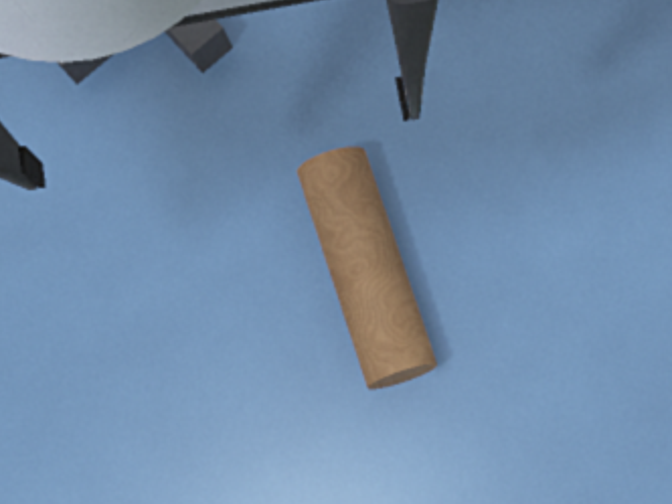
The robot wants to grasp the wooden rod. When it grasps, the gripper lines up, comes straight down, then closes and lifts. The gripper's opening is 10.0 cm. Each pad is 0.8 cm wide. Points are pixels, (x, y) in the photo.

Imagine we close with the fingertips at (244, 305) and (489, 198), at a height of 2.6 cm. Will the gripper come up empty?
Yes
